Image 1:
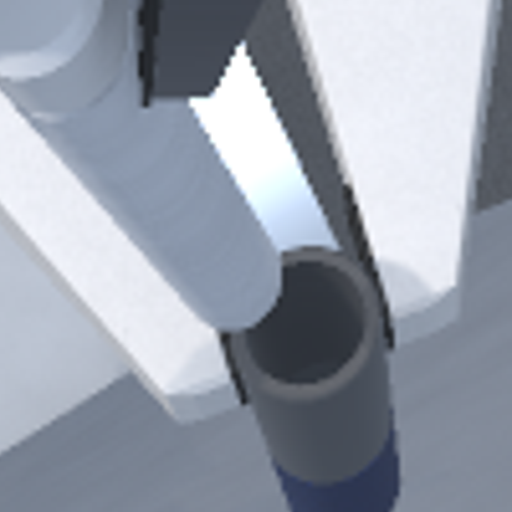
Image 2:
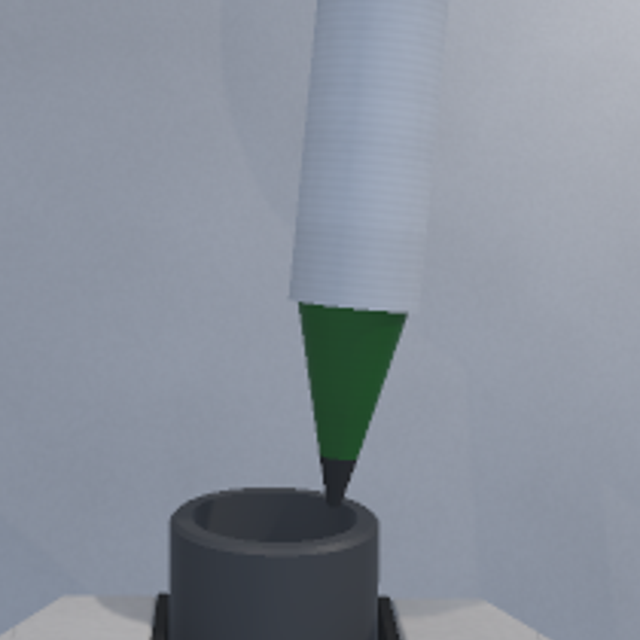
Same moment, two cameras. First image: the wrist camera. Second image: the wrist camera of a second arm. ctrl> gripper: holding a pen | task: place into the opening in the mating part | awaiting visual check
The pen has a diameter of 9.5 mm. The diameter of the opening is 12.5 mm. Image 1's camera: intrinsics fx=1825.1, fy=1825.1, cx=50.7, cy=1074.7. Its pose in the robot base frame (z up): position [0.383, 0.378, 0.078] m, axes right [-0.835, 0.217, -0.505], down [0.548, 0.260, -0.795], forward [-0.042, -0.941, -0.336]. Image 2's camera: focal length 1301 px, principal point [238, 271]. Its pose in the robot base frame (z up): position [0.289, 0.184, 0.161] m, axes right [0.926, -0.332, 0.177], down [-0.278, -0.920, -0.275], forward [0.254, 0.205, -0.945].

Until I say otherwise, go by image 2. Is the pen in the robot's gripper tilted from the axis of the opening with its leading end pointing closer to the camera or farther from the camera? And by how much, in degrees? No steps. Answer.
5.5° closer
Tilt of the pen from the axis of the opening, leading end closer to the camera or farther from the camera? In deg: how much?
5.5° closer
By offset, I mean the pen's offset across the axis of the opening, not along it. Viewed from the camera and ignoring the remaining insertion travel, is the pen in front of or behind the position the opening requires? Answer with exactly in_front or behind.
in_front
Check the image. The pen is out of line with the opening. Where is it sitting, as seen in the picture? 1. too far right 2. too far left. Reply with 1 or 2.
1
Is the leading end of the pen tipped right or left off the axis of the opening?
left
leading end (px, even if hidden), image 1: [257, 313]
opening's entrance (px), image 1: [304, 323]
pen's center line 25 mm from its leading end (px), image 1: [213, 251]
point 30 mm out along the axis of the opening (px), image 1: [276, 206]
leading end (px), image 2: [333, 506]
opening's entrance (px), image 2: [274, 515]
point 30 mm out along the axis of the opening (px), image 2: [280, 113]
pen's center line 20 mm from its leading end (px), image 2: [360, 234]
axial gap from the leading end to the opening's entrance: 1 mm
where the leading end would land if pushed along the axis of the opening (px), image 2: [333, 525]
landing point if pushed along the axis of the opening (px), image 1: [258, 318]
